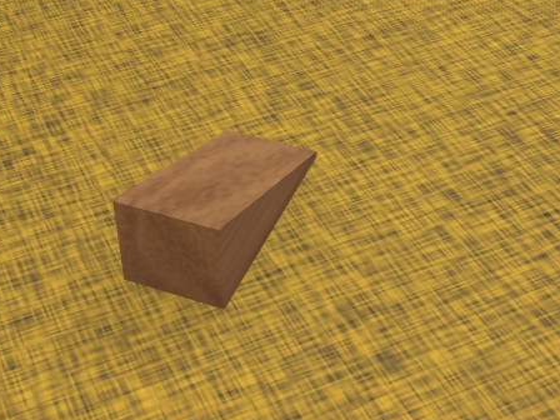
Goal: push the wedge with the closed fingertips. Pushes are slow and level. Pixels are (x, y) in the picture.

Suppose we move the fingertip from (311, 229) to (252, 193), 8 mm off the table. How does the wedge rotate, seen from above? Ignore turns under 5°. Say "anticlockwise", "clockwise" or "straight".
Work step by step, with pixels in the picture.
In the picture, it goes mostly left.
The center of mass is at (210, 210). Projected to the push's height, it's at (211, 220).
The push's line passes above the center of mass.
Pushing left, above the center of mass, turns it counterclockwise.
Answer: anticlockwise
